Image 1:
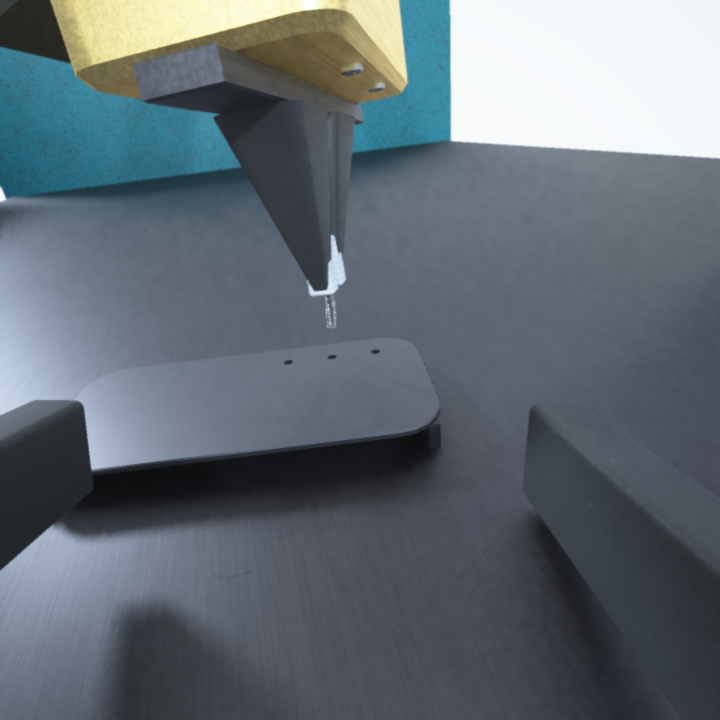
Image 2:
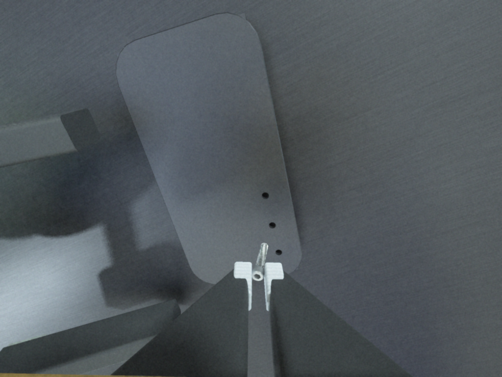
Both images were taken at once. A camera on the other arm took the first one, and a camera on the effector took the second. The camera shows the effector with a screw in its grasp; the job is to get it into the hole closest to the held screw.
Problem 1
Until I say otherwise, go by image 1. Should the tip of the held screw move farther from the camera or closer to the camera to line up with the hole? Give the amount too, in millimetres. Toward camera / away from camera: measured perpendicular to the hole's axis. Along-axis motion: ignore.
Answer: 4 mm farther
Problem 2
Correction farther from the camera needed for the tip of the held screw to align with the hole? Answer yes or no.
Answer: Yes
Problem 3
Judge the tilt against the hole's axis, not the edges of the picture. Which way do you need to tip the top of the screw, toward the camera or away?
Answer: away
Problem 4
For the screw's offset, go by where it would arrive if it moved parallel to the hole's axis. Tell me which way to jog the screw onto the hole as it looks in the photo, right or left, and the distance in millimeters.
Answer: Left, 1 millimeter
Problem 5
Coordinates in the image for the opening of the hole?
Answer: (332, 356)
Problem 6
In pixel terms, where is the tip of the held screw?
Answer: (331, 326)
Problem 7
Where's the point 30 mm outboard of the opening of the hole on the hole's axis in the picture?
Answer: (320, 273)
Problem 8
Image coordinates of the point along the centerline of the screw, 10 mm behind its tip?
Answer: (329, 299)
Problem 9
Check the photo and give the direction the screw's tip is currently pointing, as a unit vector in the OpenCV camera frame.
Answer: [0.02, 0.82, 0.57]
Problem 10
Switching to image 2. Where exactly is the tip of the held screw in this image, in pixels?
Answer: (264, 245)
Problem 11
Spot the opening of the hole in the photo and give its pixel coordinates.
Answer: (272, 225)
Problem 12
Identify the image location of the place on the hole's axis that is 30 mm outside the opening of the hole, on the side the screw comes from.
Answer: (271, 269)
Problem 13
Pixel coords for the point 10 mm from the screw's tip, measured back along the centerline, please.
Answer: (260, 262)
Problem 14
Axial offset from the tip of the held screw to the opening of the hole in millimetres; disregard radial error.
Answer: 13 mm
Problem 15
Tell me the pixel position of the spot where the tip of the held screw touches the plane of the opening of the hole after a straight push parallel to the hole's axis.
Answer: (265, 229)
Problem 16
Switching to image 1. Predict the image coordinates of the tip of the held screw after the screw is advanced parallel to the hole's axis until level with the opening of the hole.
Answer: (336, 361)
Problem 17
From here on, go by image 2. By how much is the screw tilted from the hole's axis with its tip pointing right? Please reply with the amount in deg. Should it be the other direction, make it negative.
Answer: 6
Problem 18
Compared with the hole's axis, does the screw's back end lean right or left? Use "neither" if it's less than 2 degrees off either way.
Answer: Left
